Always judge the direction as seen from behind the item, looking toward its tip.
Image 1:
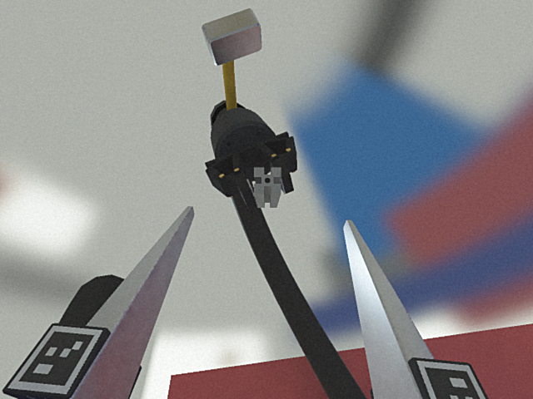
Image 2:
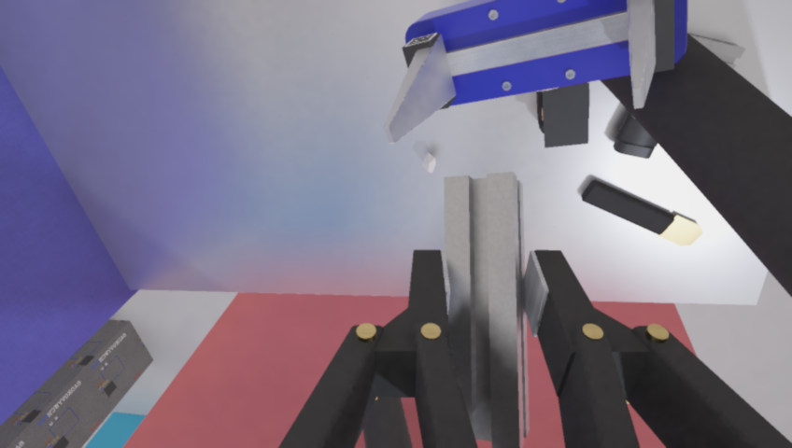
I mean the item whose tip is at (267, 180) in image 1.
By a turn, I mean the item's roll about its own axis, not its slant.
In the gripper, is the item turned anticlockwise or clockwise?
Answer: anticlockwise

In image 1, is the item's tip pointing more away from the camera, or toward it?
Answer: toward

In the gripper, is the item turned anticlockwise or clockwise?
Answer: anticlockwise
